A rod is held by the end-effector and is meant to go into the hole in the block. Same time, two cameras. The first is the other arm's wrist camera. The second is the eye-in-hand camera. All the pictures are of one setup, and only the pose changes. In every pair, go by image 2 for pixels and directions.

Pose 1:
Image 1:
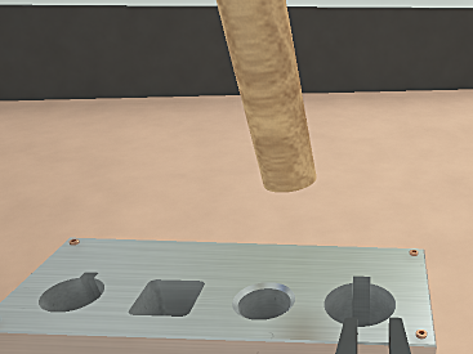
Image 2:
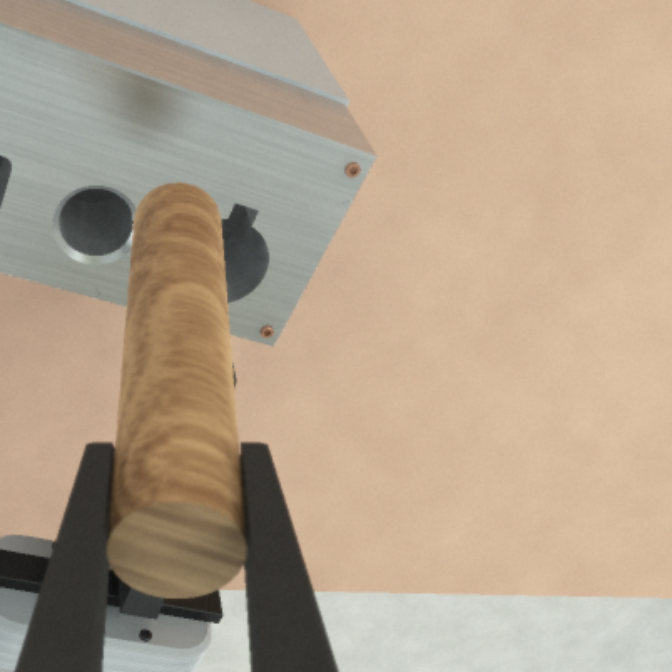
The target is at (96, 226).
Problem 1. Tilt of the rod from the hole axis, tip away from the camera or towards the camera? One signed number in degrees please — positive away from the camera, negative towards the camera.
2.3
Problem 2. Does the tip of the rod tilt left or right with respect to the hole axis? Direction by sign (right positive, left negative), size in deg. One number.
6.0
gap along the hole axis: 40.0 mm

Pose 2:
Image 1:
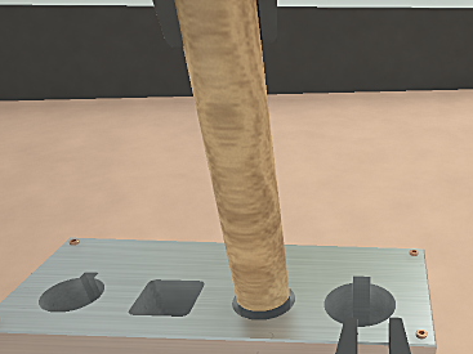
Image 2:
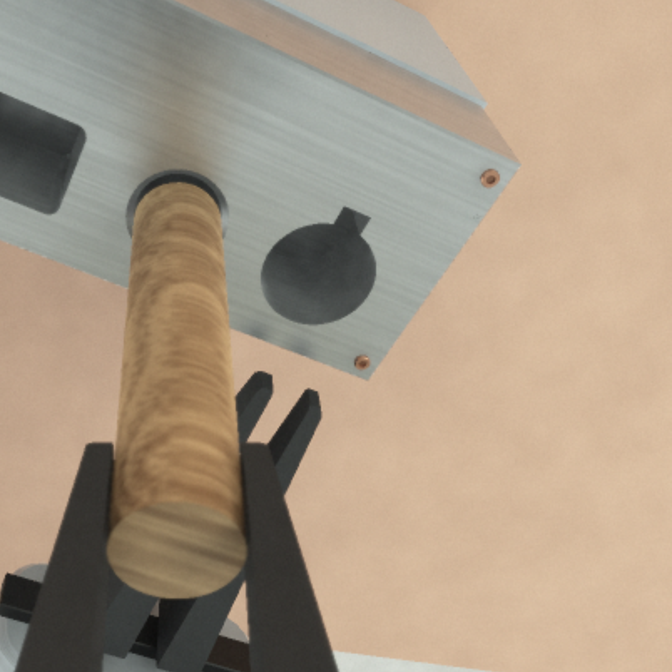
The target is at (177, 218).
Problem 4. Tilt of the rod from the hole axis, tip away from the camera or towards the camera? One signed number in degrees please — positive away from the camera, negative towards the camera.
0.0
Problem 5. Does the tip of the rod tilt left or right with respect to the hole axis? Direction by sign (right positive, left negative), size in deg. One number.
0.0
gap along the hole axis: 2.9 mm

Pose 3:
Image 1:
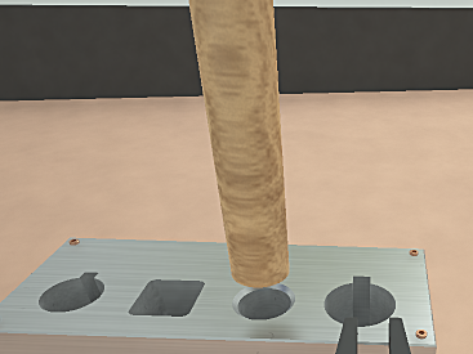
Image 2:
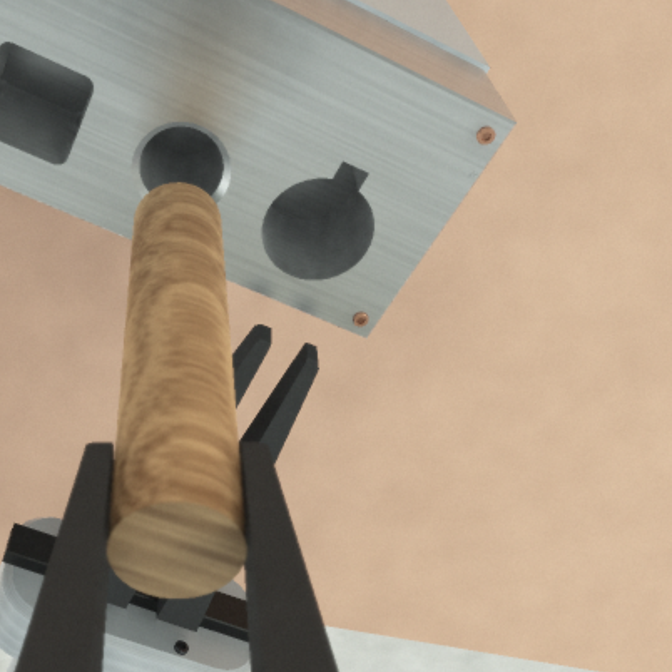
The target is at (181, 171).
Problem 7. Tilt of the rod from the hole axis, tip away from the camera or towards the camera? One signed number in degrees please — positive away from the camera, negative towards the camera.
0.2
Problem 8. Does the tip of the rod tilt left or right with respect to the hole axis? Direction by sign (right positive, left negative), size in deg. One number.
-2.4
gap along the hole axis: 17.8 mm

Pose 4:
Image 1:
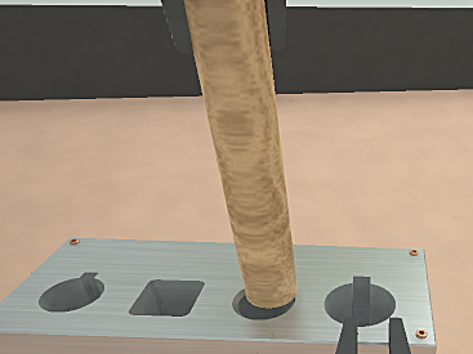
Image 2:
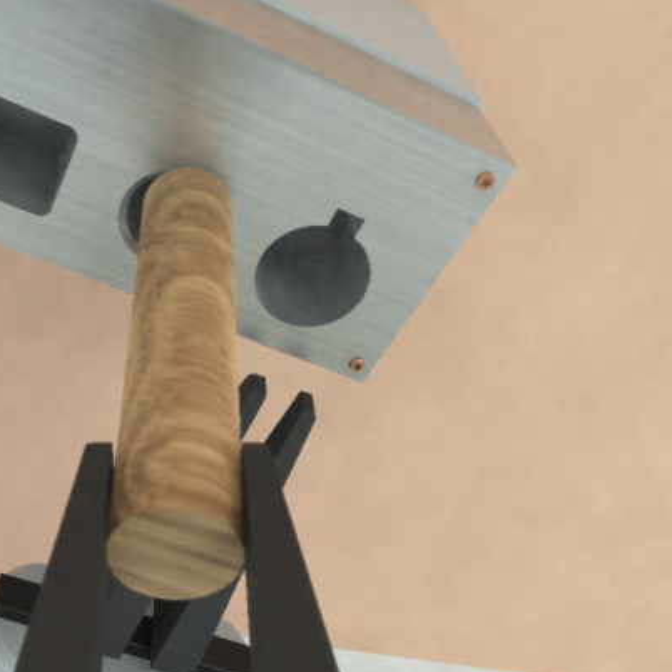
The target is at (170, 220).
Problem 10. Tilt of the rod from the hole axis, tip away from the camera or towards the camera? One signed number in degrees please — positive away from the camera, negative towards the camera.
-2.0
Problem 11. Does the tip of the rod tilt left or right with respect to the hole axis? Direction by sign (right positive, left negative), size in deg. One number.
1.1
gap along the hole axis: 1.0 mm

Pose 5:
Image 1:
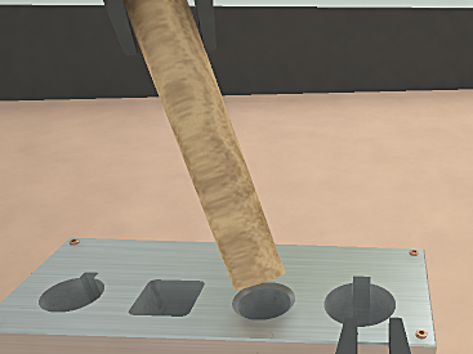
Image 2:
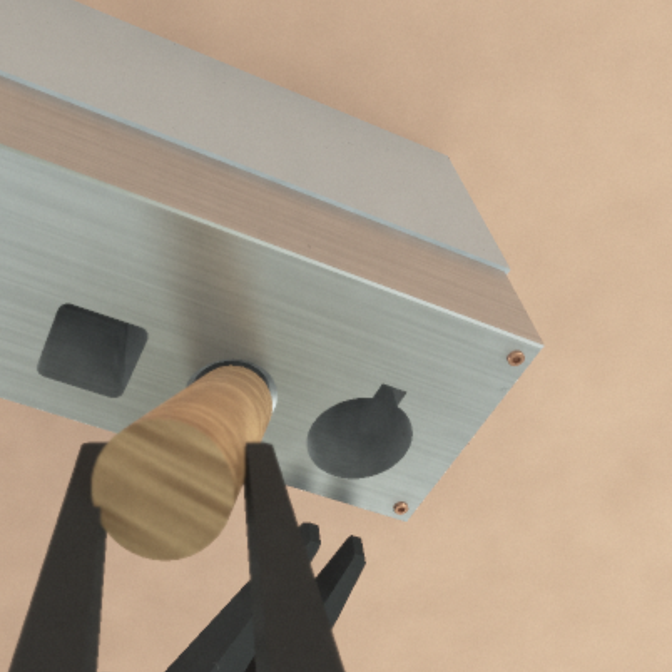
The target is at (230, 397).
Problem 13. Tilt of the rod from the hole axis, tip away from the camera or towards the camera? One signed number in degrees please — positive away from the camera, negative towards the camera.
31.6
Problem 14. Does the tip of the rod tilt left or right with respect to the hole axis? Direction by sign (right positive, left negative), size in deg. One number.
5.9
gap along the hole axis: 7.5 mm

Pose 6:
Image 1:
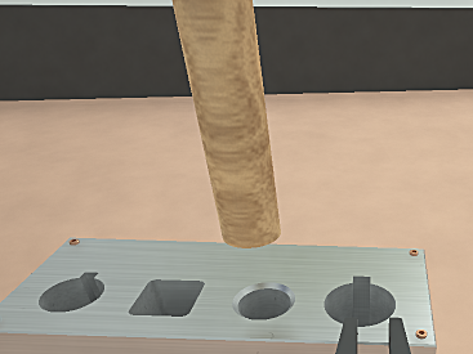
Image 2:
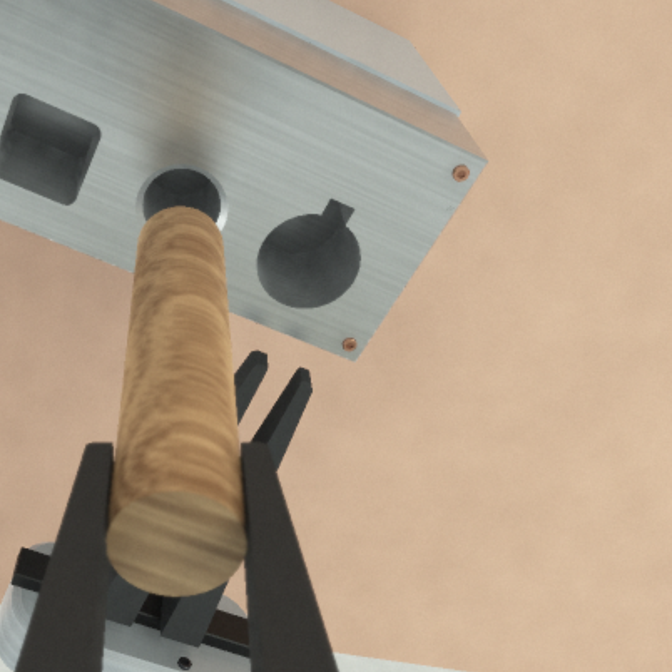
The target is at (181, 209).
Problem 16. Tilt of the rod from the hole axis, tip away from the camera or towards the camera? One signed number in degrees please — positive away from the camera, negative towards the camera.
1.5
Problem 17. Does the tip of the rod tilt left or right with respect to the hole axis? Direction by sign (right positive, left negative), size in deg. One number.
0.0
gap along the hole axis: 29.3 mm
